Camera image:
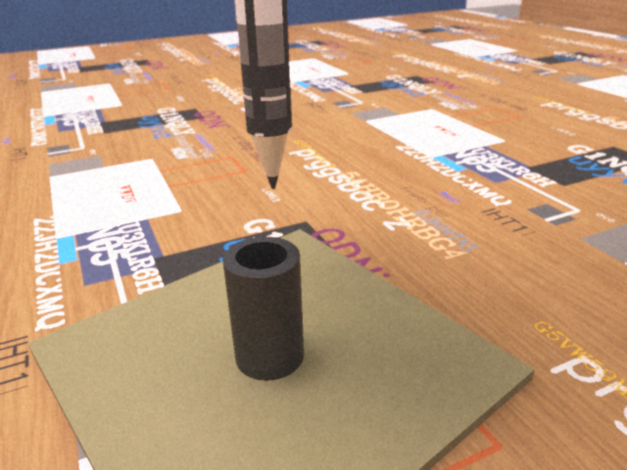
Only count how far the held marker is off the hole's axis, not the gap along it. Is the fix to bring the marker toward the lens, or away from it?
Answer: Toward the lens, 4.2 mm.
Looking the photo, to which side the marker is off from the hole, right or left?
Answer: Right
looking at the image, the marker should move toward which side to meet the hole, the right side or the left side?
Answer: the left side
